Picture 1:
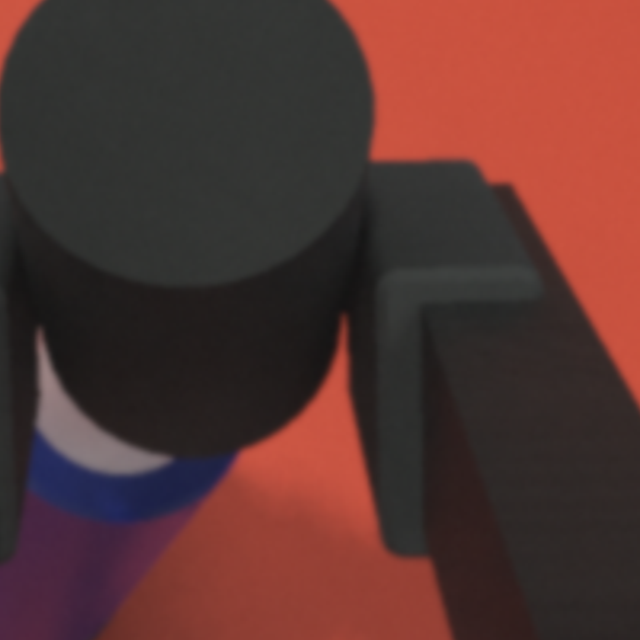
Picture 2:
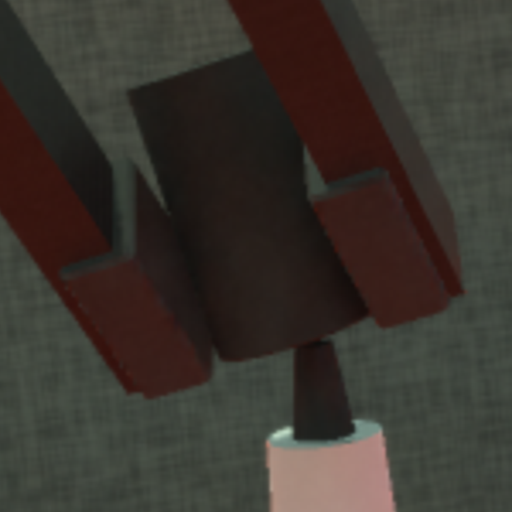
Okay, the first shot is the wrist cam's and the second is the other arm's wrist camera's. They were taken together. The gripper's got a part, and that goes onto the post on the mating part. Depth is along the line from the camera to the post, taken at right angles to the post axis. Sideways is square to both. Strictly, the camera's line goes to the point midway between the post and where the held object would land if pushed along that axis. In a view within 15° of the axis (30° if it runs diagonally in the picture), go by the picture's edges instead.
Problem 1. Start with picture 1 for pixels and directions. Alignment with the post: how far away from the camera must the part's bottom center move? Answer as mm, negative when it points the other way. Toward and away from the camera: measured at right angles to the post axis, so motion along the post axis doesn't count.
3.9
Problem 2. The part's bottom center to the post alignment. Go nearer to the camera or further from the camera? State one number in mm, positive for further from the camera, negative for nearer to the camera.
3.9
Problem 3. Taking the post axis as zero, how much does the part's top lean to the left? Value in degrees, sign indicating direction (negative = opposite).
10
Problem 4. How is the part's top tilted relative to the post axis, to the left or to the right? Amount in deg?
10° left
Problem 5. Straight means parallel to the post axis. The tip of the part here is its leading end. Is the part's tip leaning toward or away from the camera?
It's leaning away from the camera.
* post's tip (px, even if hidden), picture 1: (187, 252)
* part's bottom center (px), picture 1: (190, 310)
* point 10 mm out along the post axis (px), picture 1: (223, 189)
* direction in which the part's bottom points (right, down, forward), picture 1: [0.05, 0.48, 0.88]
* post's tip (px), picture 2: (313, 343)
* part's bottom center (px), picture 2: (301, 333)
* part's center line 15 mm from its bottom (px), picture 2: (253, 194)
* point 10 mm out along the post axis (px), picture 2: (302, 249)
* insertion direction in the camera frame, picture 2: [0.10, 0.98, 0.19]
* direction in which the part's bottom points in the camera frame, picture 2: [0.31, 0.94, 0.16]
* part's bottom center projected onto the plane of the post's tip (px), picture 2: (303, 351)
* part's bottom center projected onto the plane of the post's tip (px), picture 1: (184, 321)
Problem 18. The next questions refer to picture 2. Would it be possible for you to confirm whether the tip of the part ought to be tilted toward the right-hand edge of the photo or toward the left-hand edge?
It ought to be tilted toward the left-hand edge.
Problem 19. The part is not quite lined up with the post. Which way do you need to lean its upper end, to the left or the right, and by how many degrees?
To the right, 12°
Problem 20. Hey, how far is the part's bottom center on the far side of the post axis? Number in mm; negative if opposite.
-4.2
